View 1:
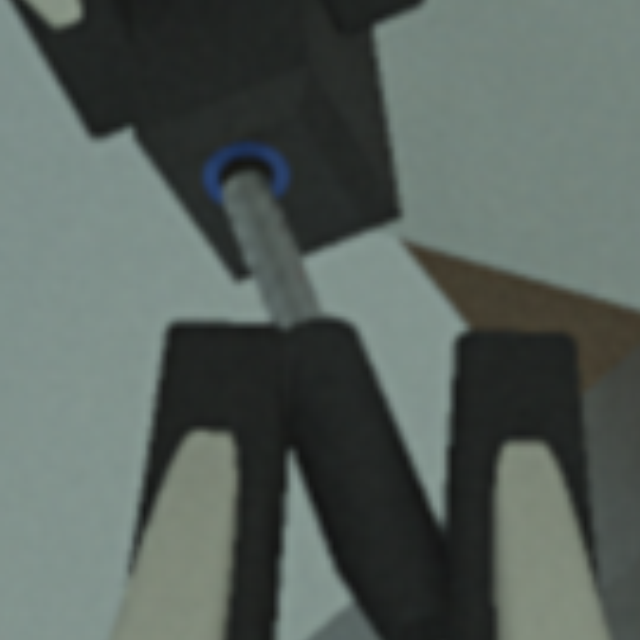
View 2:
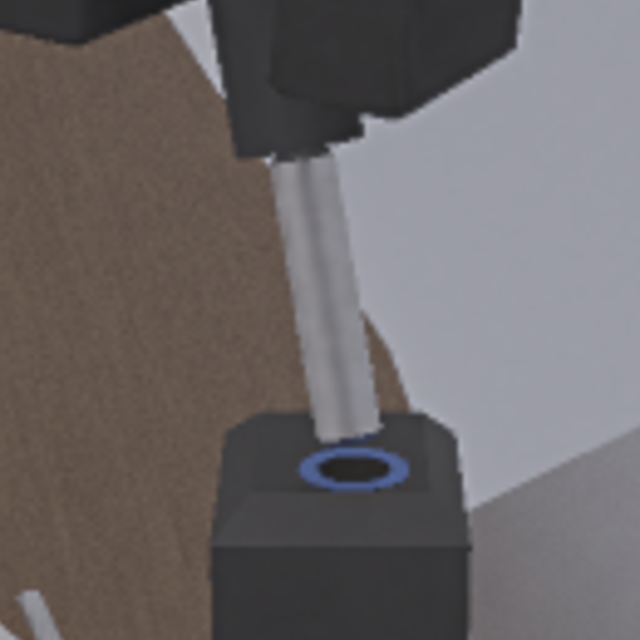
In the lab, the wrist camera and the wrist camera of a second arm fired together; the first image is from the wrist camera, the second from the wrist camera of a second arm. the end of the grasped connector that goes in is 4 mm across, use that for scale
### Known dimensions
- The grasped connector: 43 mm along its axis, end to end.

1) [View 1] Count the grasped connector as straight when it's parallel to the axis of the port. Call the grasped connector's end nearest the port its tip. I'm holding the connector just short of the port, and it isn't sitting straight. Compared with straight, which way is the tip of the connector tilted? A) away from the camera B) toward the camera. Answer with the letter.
B
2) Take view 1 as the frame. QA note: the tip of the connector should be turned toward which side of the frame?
Right
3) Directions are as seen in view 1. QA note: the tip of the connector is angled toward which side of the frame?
Left
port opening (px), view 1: (246, 176)
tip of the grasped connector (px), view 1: (244, 184)
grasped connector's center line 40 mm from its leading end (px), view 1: (407, 597)
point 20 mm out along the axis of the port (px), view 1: (258, 351)
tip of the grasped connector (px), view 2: (350, 441)
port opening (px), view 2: (353, 469)
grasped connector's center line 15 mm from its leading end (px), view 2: (308, 198)
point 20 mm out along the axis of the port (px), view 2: (354, 152)
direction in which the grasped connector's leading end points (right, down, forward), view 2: [0.17, 0.95, 0.26]
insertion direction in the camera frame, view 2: [0.00, 0.90, 0.44]
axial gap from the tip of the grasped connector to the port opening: 2.3 mm
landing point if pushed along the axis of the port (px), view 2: (350, 475)
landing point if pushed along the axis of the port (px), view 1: (242, 166)
